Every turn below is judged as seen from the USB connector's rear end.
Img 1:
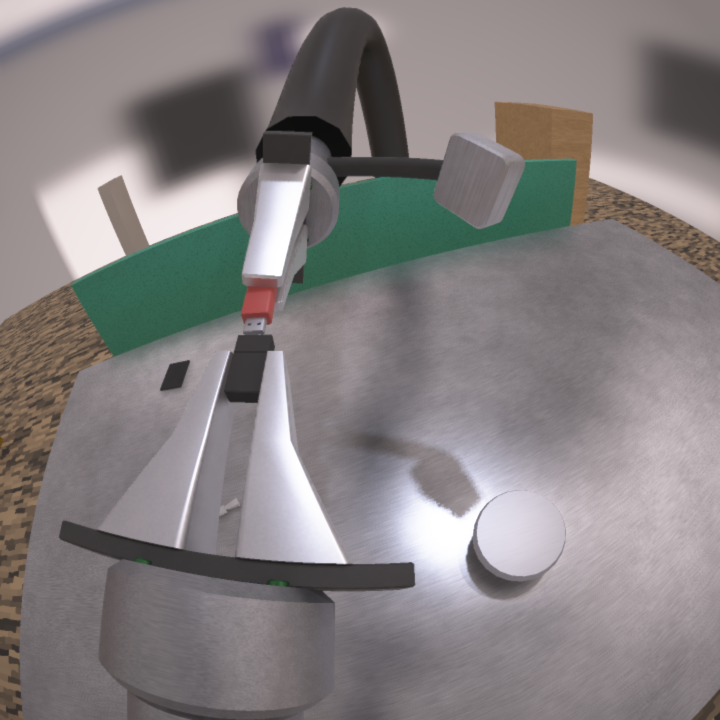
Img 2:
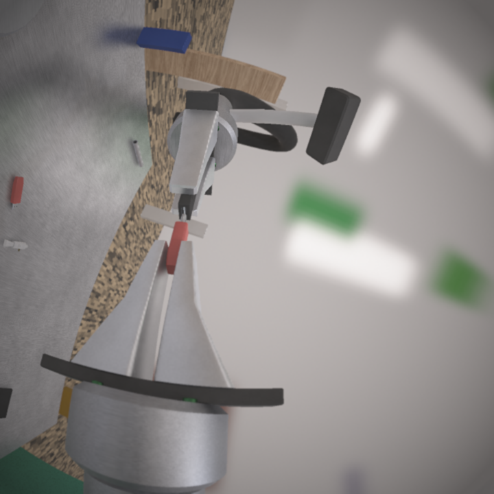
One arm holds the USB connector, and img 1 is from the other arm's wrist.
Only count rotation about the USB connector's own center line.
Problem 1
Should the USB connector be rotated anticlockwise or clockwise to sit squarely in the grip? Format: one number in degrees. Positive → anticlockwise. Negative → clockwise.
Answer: 8
